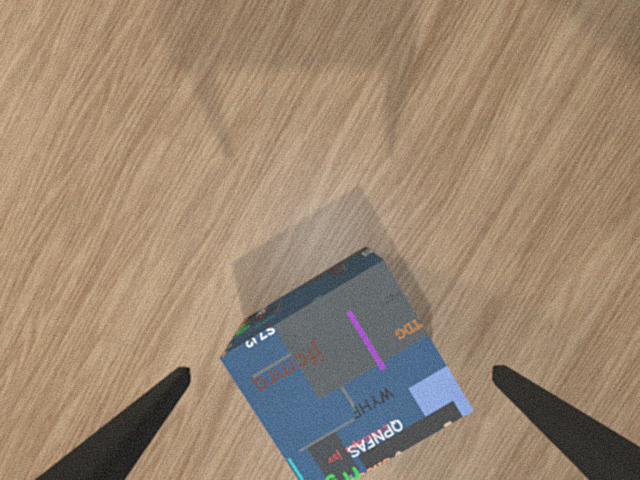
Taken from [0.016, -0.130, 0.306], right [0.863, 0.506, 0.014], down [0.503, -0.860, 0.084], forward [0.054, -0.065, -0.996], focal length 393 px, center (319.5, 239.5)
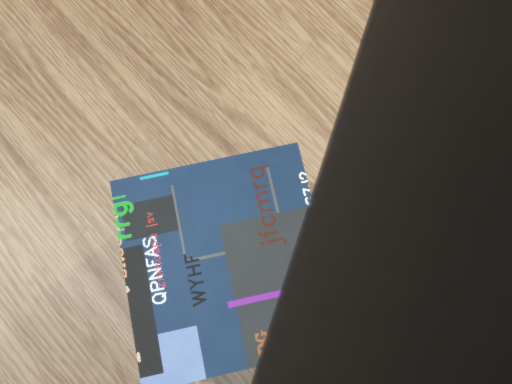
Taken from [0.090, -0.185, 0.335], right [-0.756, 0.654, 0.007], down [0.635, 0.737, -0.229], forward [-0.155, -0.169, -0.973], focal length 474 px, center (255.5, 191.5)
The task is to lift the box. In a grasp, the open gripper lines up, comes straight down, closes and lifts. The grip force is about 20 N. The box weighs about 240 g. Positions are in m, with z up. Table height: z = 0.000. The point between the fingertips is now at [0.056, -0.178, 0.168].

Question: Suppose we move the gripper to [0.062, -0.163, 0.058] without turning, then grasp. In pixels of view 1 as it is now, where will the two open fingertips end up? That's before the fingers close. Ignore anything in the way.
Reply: [265, 287] and [436, 287]

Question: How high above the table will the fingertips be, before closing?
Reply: 0.058 m

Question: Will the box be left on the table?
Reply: Yes
